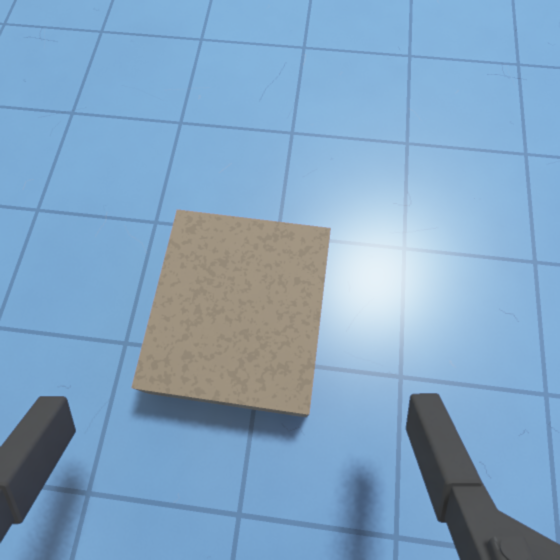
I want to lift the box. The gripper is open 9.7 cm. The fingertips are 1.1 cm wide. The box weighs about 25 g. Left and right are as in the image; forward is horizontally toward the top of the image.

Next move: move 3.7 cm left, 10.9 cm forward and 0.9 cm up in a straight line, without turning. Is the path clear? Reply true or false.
true
